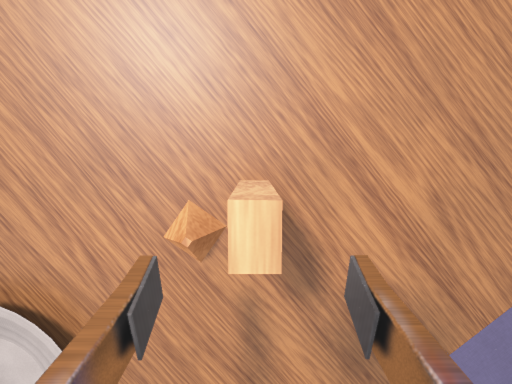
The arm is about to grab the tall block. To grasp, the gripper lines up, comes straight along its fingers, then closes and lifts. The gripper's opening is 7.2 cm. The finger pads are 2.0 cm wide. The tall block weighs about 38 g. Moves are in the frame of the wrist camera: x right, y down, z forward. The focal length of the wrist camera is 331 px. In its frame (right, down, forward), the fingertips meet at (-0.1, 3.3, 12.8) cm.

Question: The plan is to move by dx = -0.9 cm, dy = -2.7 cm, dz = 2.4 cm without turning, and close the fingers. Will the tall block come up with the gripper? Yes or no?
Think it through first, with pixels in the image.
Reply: Open fingertips: (154, 204) and (312, 204)
Their height above the table: 8.1 cm
Way in: clear.
The fingers overlap it by 3.5 cm from their tips.
Width at the pads: 2.2 cm
Once gripped, the pads press on it head-on.
Weight: about 38 g
Center of mass: (254, 213)
The pads can hold that.
Answer: Yes
